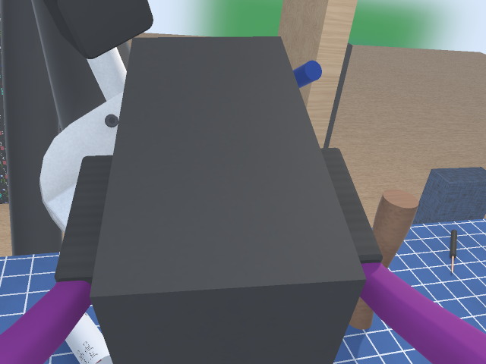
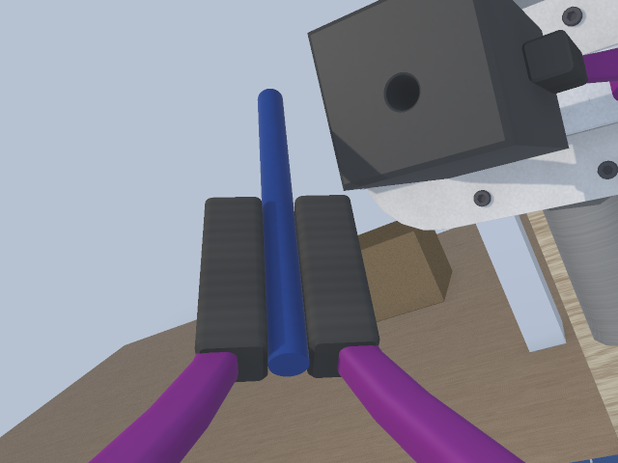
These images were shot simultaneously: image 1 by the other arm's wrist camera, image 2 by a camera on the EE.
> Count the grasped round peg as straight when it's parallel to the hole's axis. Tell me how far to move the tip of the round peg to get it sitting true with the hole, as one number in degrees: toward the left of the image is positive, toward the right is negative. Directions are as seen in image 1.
30°

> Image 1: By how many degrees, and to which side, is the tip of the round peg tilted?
30° to the right

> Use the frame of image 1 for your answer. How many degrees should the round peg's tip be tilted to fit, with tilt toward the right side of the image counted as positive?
-30°

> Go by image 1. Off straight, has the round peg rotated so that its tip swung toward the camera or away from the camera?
Toward the camera

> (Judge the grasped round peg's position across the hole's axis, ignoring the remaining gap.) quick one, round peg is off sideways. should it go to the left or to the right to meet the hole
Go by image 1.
to the left
